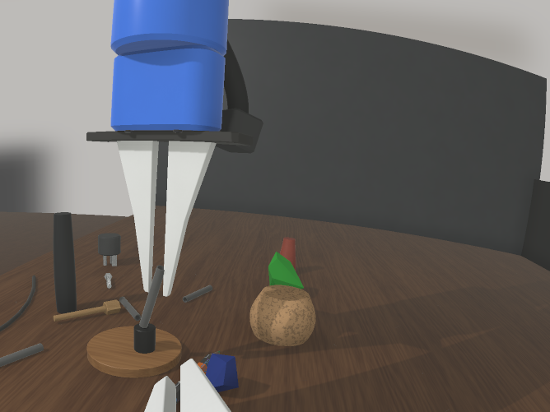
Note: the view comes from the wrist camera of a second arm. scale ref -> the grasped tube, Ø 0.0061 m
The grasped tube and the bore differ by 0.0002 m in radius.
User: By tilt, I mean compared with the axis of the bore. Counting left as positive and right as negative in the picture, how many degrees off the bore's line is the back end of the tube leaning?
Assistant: -13°

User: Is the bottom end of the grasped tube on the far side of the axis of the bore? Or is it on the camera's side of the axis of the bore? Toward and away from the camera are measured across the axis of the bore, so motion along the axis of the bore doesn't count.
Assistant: camera's side

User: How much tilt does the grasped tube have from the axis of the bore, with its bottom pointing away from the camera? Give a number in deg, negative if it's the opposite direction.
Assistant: 15
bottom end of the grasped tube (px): (143, 325)
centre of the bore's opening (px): (144, 326)
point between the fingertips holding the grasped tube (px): (157, 293)
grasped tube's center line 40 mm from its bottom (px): (157, 278)
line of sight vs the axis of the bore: 66 degrees
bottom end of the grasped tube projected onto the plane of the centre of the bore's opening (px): (143, 329)
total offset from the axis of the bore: 5 mm
